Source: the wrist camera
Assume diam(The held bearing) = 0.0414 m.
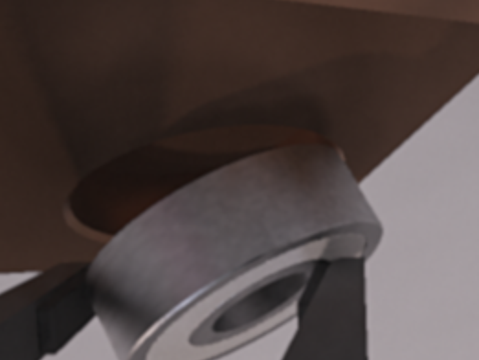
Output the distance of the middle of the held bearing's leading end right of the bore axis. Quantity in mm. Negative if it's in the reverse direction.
0.5

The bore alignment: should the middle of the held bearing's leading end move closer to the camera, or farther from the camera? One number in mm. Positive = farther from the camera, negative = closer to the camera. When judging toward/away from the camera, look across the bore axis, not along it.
6.4

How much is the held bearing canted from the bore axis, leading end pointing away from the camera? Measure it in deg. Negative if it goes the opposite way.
-1

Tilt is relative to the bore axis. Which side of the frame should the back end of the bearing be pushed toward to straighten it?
Left
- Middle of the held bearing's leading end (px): (220, 226)
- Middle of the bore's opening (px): (209, 191)
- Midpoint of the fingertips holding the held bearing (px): (216, 278)
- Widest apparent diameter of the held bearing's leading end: 288 px
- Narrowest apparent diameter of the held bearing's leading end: 92 px
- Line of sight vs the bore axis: 67 deg
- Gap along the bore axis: 8.6 mm
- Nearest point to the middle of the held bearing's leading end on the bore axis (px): (219, 241)
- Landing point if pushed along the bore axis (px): (210, 174)
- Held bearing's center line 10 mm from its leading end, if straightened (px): (232, 289)
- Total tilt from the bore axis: 16 deg
